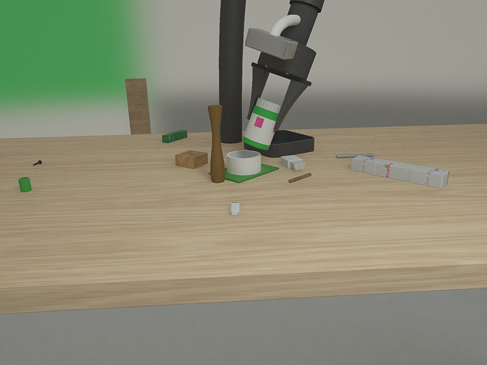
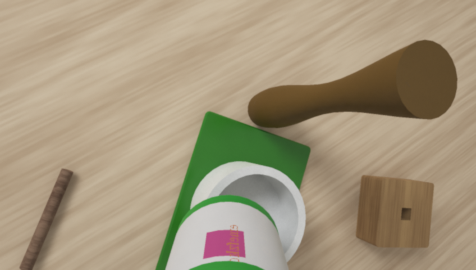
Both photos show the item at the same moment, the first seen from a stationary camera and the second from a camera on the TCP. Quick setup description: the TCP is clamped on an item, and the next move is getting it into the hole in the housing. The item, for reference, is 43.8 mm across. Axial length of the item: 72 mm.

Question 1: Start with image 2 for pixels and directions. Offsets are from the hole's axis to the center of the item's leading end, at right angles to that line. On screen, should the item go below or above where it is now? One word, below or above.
above
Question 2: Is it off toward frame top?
No
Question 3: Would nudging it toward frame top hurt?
No
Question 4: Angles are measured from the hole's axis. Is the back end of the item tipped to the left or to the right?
left
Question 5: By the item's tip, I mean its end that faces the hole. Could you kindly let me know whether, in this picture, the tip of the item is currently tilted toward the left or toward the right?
The tip is tilted toward the right.
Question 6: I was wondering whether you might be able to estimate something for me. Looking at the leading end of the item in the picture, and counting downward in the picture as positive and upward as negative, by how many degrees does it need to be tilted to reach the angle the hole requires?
+13°
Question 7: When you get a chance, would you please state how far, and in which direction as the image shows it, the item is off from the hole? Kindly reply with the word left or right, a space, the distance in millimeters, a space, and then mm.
left 19 mm
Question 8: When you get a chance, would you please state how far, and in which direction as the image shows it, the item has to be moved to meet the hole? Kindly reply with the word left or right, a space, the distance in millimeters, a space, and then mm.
right 19 mm
